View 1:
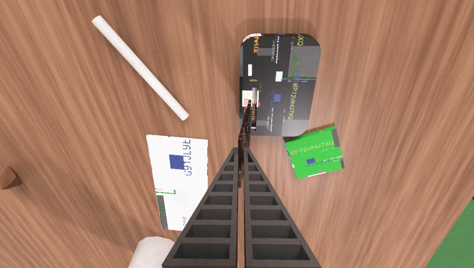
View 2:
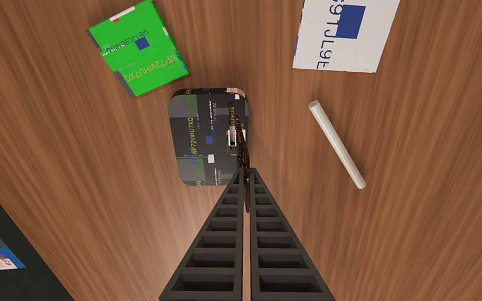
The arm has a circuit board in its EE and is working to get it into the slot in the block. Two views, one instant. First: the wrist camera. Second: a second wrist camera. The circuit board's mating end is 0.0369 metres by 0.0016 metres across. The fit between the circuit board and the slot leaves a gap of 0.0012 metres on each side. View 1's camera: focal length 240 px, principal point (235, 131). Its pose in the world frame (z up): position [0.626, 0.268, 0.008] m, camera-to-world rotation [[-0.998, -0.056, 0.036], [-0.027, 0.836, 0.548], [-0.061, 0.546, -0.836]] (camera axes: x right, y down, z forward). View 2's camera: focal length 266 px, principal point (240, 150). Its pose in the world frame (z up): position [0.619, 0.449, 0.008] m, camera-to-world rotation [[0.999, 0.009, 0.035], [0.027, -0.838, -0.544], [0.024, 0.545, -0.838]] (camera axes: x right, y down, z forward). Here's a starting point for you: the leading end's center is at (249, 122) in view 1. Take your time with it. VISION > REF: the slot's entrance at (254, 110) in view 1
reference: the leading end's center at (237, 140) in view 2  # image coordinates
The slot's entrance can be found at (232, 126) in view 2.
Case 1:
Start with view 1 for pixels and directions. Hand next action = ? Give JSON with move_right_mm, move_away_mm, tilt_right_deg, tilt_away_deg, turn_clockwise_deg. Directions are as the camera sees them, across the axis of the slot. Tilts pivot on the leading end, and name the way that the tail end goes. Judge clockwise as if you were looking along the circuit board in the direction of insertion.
{"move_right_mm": 3.5, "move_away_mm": 0.3, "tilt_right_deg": 6, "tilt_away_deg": 0, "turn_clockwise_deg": 0}
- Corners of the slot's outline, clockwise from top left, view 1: (252, 87), (257, 87), (255, 130), (251, 130)
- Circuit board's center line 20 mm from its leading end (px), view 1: (246, 137)
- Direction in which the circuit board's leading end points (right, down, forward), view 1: [0.17, -0.54, 0.82]
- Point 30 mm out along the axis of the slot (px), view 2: (231, 148)
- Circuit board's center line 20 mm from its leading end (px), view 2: (241, 157)
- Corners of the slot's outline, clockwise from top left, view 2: (228, 101), (234, 100), (235, 148), (230, 149)
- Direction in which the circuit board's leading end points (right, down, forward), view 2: [-0.13, -0.54, 0.83]
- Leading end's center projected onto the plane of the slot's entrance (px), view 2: (236, 126)
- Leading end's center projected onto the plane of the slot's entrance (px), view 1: (249, 109)
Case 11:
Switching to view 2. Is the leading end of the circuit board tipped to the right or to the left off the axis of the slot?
Left
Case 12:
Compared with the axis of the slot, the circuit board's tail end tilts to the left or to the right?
Right
